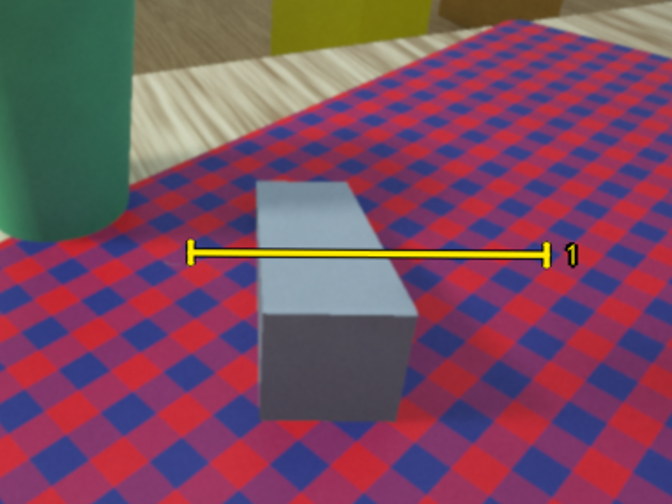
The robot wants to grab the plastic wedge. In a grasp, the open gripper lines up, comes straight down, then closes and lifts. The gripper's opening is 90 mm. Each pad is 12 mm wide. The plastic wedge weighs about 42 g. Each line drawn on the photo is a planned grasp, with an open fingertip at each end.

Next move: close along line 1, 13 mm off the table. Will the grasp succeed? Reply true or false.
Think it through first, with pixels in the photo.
Open fingertips: [190, 252] and [546, 255]
Way in: clear.
The fingers overlap it by 7 mm from their tips.
Width at the pads: 28 mm
Once gripped, the pads press on it head-on.
Weight: about 42 g
Center of mass: [318, 281], 8 mm horizontally from the middle of where it's gripped
The pads can hold that.
Answer: true
